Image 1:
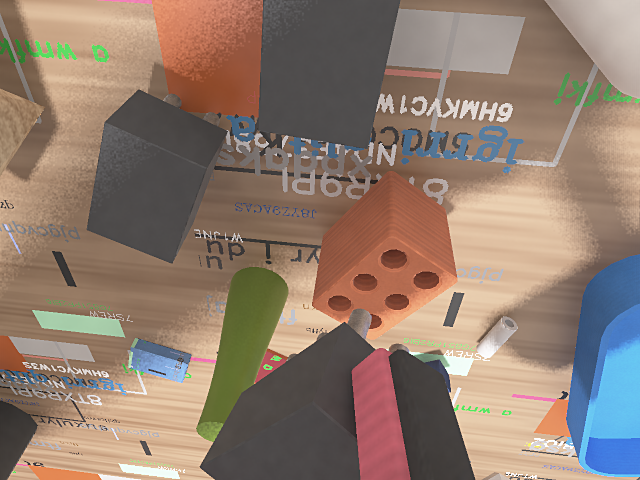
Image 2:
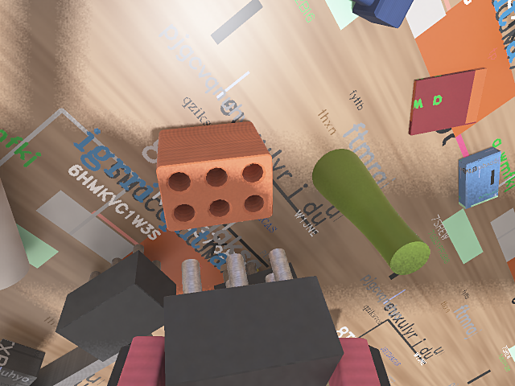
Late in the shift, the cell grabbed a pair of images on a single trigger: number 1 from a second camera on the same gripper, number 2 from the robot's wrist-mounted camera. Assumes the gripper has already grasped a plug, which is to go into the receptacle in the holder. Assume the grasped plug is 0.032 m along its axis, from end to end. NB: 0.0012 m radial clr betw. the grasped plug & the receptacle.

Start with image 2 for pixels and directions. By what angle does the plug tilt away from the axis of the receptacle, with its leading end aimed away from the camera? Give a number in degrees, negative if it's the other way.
-14
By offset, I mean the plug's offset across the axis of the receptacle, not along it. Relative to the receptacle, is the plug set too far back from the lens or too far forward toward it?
Too far back from the lens, 10.4 mm.
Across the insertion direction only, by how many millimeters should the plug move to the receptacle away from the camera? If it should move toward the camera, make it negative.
-10.4 mm
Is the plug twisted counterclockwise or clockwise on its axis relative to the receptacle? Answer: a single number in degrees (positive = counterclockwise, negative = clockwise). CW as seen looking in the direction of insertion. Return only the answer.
-3
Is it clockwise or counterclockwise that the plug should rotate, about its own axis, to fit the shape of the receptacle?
counterclockwise
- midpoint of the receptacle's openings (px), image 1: (381, 294)
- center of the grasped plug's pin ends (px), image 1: (345, 356)
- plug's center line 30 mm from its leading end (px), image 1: (304, 470)
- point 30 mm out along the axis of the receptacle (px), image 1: (380, 386)
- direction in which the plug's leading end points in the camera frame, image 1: [0.30, -0.49, 0.82]
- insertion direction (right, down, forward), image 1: [0.11, -0.64, 0.76]
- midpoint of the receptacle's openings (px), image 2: (218, 194)
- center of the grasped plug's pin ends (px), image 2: (233, 271)
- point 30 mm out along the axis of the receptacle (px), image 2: (231, 251)
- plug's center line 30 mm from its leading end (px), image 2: (253, 380)
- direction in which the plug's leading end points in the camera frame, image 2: [-0.19, -0.69, 0.69]
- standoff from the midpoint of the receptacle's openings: 26.4 mm
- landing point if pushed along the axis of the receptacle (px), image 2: (222, 219)
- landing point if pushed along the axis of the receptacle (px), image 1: (351, 278)
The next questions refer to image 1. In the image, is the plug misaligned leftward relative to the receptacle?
Yes
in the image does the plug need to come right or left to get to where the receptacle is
right
